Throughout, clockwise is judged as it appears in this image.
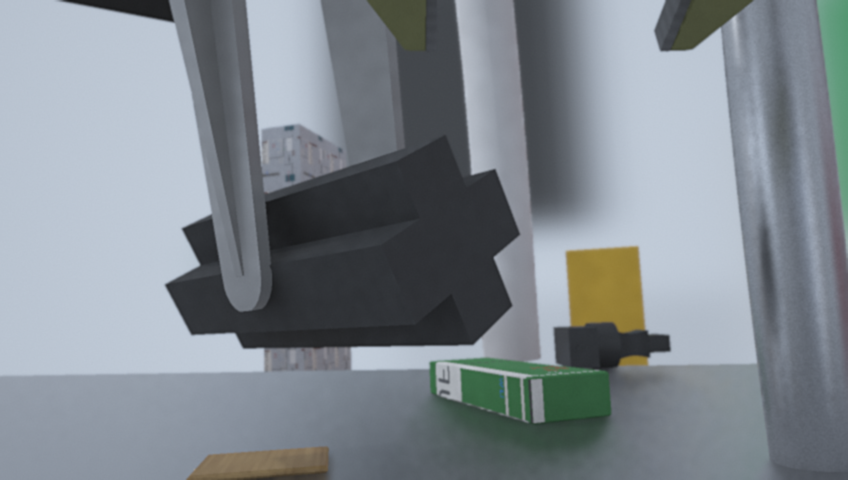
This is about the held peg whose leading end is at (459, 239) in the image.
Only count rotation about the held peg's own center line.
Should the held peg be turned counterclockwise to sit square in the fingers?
no

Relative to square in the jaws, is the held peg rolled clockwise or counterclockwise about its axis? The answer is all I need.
counterclockwise
